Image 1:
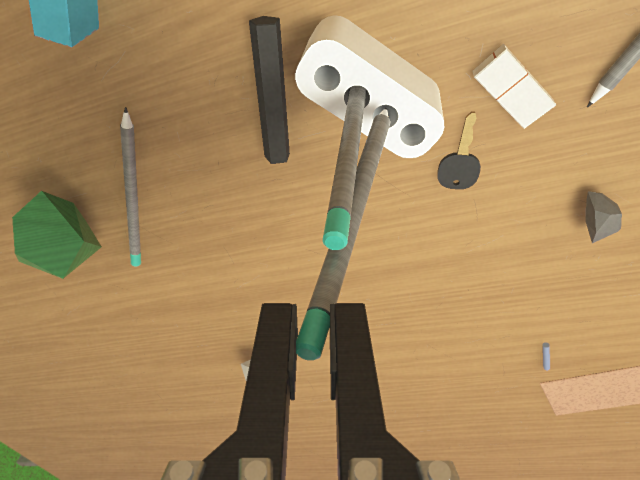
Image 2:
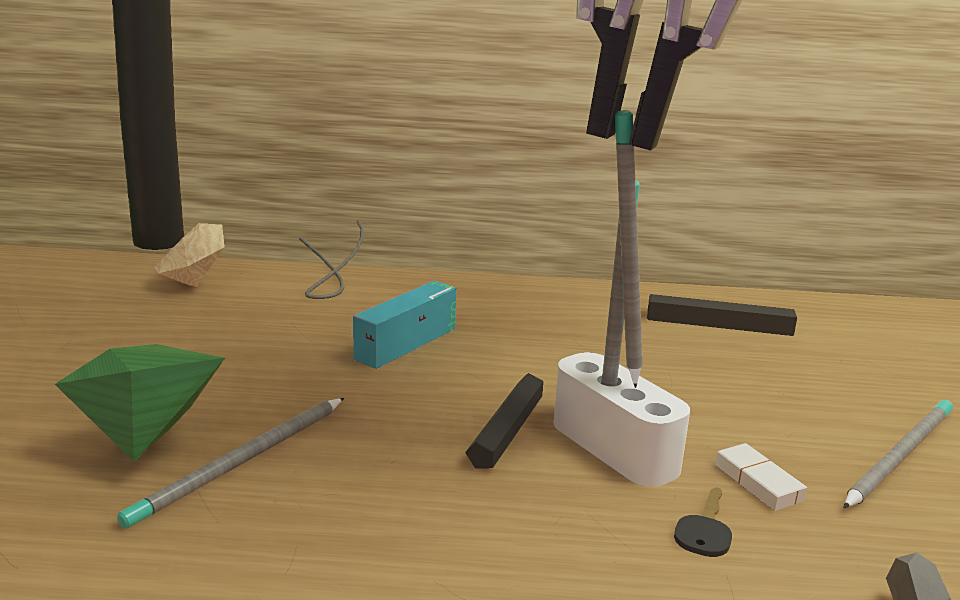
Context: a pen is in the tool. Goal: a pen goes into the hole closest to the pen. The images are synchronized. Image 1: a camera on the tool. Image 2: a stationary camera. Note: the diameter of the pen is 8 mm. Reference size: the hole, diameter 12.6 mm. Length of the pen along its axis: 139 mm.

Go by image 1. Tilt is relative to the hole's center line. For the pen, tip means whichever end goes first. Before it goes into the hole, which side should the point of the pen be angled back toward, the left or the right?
It should be angled back toward the left.
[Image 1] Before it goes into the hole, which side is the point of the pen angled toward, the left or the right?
It's angled toward the right.
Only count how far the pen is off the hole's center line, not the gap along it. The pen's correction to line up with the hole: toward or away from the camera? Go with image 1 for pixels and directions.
Away
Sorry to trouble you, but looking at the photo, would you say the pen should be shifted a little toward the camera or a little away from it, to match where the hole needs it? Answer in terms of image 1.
away
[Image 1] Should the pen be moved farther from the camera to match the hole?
Yes
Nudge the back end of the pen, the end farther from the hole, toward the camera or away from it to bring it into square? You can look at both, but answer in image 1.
Toward the camera
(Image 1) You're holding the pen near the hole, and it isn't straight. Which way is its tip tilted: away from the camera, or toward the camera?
toward
